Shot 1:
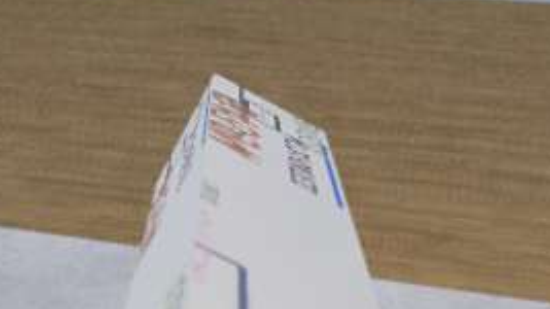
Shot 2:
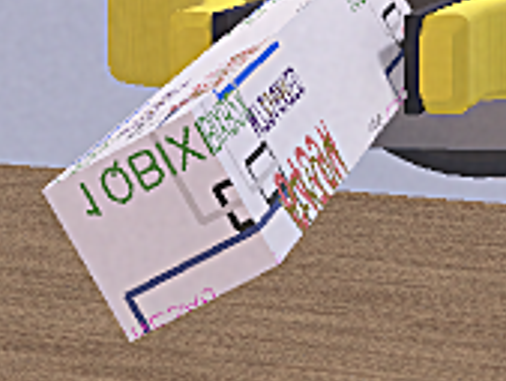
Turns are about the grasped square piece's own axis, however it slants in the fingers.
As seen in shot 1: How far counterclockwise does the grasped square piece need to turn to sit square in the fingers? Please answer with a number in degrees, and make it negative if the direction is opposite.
28
